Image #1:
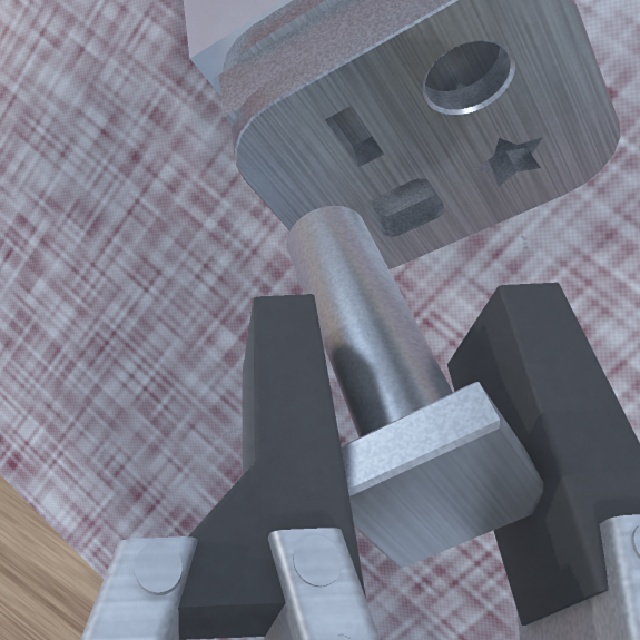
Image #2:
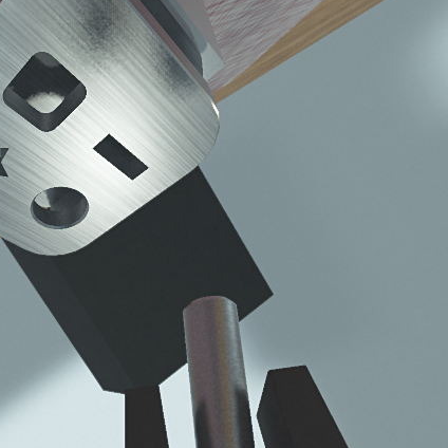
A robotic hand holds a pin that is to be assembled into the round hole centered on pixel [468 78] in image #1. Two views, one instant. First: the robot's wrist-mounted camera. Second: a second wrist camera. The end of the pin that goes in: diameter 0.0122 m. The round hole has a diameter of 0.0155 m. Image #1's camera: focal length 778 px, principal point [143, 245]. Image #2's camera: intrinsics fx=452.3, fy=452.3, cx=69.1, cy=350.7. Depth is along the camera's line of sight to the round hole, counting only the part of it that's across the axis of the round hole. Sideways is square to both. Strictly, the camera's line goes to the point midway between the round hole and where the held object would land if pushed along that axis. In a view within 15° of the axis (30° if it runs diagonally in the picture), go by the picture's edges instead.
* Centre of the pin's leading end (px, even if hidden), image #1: [323, 231]
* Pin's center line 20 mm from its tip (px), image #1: [364, 322]
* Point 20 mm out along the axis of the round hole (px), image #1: [504, 148]
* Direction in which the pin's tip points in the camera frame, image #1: [-0.10, -0.63, 0.77]
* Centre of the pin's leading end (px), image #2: [208, 303]
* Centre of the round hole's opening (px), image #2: [59, 209]
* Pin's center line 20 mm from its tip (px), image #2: [217, 385]
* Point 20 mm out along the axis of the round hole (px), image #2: [63, 266]
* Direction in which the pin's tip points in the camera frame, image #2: [-0.01, -0.96, 0.29]
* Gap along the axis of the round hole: 38.1 mm
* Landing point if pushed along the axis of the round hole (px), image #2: [181, 186]
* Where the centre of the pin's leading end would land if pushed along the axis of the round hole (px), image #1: [286, 84]
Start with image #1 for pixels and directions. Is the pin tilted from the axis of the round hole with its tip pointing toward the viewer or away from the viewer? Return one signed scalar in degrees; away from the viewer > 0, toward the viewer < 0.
5.4
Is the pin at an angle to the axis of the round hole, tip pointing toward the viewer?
No
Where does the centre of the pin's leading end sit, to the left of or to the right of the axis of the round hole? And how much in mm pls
30.5 mm left
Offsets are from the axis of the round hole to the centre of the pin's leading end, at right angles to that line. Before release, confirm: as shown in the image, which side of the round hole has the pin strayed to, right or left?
Left
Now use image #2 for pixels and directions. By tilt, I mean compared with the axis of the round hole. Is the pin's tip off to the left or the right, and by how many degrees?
The right, 4.5°
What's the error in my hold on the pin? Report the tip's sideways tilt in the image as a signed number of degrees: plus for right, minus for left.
4.5°
